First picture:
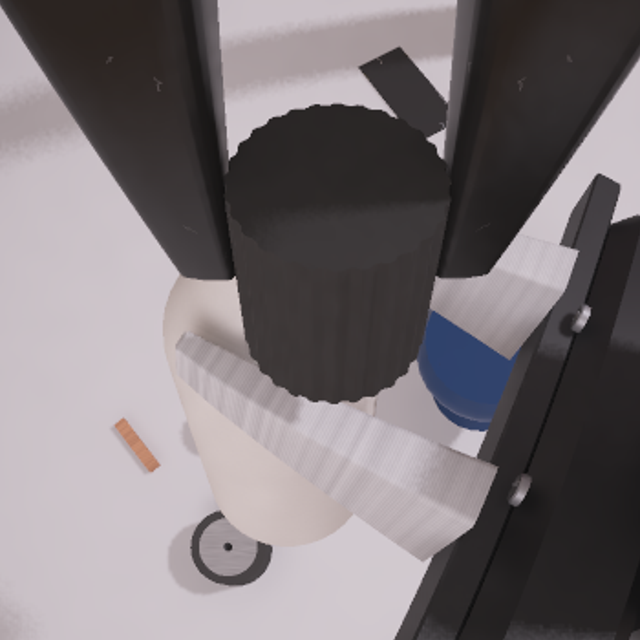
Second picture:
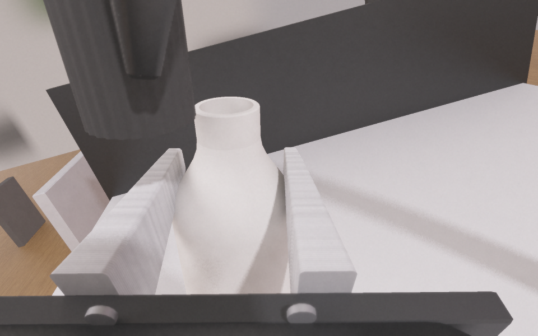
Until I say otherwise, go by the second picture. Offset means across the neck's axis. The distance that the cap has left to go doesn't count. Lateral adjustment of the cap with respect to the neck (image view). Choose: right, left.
Right
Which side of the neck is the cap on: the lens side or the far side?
the lens side
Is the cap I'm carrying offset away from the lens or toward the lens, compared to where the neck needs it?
It's offset toward the lens.
